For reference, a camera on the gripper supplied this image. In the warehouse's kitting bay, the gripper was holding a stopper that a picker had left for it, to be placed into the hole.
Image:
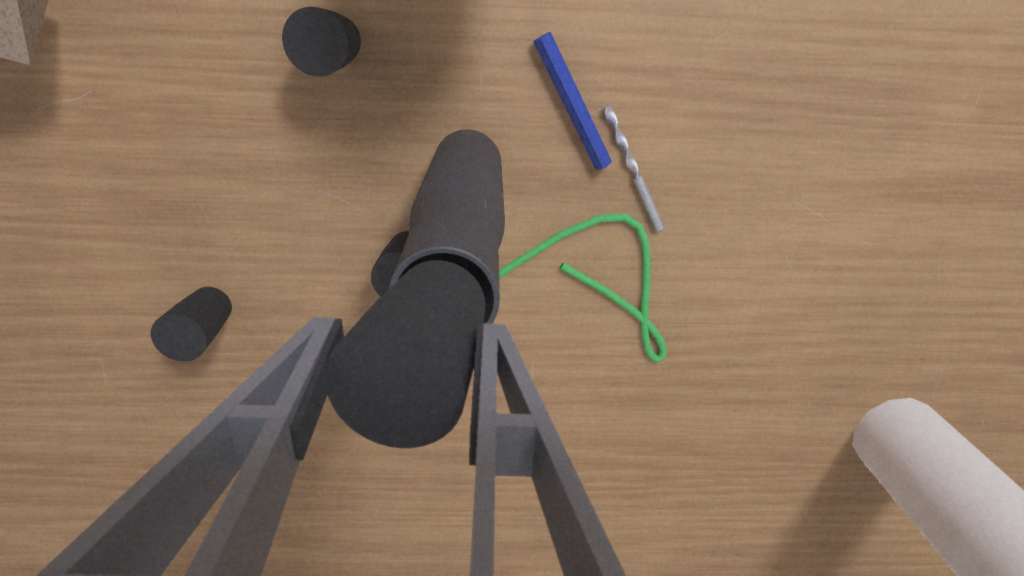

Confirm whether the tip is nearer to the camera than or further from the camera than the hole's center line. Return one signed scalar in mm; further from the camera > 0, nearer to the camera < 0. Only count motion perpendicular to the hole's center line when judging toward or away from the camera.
-4

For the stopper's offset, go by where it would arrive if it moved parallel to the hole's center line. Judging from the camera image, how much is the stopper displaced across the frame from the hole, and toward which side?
1 mm toward the left
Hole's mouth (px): (444, 299)
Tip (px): (440, 302)
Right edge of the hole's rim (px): (493, 308)
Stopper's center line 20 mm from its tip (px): (417, 345)
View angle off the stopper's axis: 28°
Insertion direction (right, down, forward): [-0.03, -0.40, 0.92]
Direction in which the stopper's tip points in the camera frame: [0.11, -0.39, 0.91]
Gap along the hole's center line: 9 mm
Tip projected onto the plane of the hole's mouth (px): (443, 285)
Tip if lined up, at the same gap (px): (441, 317)
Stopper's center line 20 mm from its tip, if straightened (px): (432, 346)
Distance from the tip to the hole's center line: 4 mm
